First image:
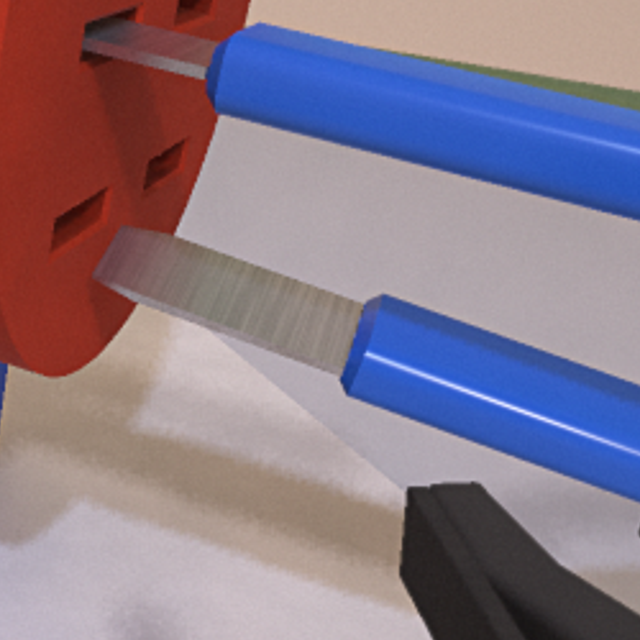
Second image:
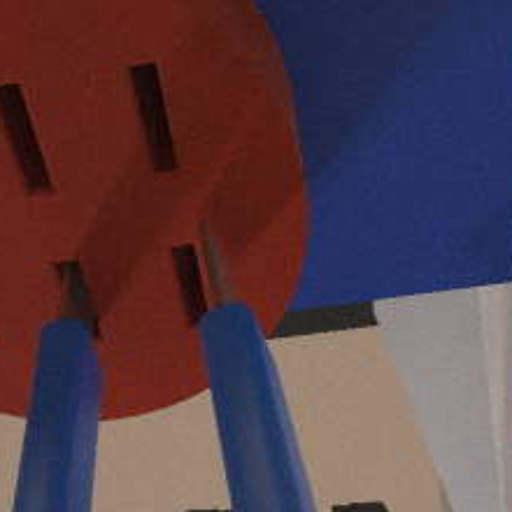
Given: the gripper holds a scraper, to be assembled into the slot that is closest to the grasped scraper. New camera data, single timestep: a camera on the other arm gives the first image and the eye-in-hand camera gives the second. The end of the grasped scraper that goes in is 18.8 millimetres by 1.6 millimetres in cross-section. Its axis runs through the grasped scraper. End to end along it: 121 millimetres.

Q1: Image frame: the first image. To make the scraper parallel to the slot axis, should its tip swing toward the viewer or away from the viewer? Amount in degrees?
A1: Away, 8 deg
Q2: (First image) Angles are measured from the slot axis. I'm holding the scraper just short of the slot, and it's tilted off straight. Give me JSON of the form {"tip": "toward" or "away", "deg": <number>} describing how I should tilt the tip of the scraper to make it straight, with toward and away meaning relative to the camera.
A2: {"tip": "away", "deg": 8}
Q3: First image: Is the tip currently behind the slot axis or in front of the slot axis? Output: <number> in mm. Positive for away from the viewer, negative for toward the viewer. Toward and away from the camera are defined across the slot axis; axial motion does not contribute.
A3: 13.5
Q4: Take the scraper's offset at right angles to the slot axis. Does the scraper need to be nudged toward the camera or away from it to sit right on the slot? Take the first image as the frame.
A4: Toward it
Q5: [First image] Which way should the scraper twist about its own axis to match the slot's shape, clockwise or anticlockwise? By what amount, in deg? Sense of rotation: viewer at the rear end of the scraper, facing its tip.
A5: Clockwise, 13 deg
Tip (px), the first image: (107, 250)
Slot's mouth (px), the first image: (82, 222)
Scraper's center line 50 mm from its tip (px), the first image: (407, 359)
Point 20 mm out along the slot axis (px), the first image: (209, 257)
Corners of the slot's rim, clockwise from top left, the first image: (56, 223), (111, 188), (105, 221), (50, 258)
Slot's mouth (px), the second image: (191, 288)
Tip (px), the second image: (214, 243)
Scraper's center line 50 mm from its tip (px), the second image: (243, 369)
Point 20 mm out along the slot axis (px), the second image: (191, 344)
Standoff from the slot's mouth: 0.9 mm
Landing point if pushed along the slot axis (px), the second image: (214, 241)
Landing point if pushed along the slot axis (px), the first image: (101, 248)
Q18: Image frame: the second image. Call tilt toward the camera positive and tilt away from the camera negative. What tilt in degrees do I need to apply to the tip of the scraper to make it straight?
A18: +8°
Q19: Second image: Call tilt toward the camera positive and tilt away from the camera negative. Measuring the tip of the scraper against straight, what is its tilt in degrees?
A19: -8°
